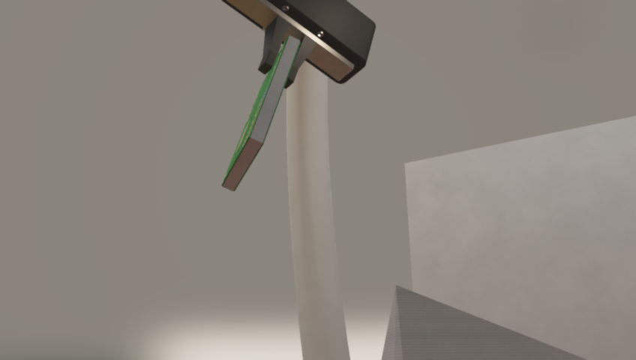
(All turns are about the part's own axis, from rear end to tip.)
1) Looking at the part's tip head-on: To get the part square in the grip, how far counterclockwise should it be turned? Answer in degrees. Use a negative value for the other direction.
-13
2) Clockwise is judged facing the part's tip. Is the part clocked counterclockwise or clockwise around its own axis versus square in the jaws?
counterclockwise
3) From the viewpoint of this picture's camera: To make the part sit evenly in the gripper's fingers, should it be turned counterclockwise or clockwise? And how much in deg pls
13° clockwise
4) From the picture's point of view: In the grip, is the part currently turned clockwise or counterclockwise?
counterclockwise
